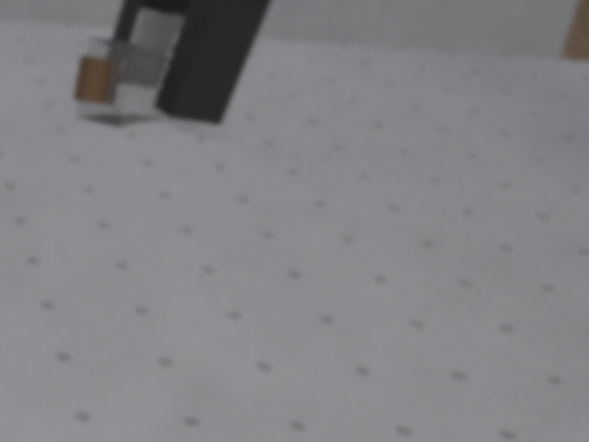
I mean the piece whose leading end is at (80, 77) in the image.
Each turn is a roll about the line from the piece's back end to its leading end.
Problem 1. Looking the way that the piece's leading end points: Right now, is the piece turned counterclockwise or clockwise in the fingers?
Clockwise

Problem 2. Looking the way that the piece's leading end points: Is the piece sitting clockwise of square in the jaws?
Yes

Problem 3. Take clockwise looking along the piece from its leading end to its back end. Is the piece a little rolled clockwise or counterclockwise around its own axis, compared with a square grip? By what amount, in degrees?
Counterclockwise, 13.8°
